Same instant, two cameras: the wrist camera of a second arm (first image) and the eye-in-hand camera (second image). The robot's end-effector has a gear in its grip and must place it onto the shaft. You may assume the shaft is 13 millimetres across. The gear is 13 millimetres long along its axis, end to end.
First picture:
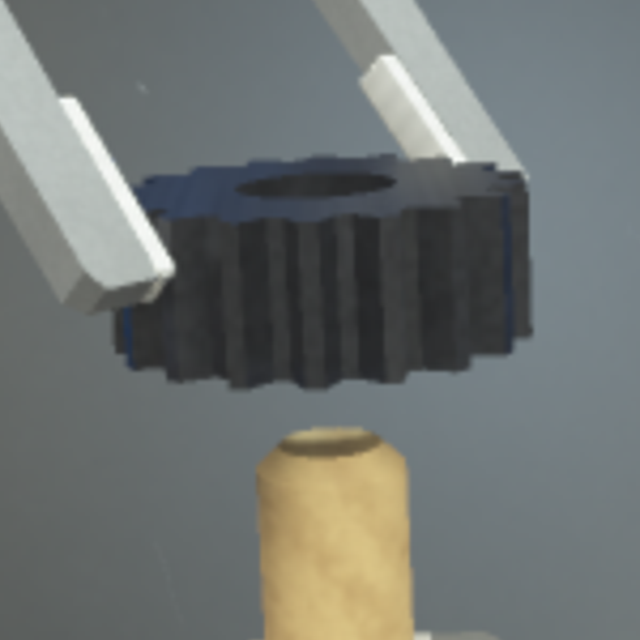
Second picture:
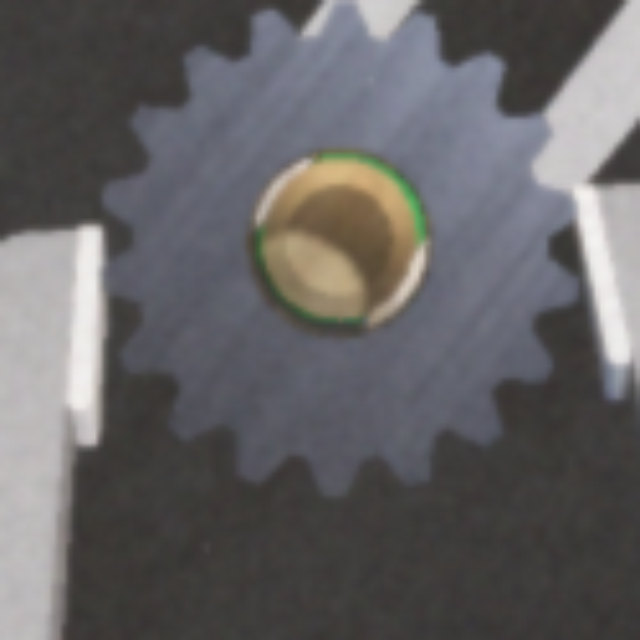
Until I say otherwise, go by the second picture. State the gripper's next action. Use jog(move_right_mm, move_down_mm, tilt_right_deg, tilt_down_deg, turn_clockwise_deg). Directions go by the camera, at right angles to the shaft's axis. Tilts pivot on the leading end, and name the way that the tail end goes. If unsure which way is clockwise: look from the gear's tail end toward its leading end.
jog(0.0, -0.1, 0, 0, 0)
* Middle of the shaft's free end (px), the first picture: (329,442)
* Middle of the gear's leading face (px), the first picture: (323,335)
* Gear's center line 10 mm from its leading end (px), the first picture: (318,219)
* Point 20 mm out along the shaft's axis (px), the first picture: (318,213)
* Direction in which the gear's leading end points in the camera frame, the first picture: [0.05, 0.99, 0.15]
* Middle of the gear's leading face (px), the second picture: (339,241)
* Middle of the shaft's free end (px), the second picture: (339,239)
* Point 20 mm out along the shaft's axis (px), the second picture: (339,240)
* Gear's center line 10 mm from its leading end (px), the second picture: (339,242)
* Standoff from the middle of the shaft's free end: 9.4 mm
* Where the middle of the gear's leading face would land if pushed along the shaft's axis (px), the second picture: (339,240)
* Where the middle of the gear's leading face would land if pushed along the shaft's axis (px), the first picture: (328,442)
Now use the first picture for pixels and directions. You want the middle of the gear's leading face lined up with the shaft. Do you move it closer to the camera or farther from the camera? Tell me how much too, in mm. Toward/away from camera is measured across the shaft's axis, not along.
Closer, 0.1 mm
